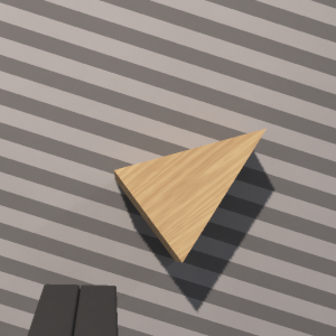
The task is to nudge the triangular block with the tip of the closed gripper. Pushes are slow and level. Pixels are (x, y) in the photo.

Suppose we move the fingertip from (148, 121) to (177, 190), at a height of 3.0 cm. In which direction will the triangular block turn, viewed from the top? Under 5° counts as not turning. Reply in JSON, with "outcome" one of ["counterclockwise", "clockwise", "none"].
{"outcome": "counterclockwise"}
